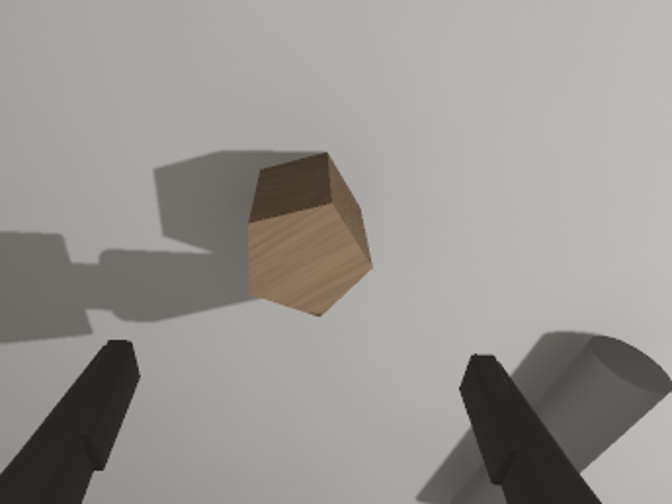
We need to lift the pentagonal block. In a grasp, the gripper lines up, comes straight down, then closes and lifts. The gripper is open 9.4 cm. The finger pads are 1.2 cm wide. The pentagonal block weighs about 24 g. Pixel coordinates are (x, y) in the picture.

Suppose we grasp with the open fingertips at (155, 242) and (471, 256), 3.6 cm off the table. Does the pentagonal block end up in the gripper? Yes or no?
Yes
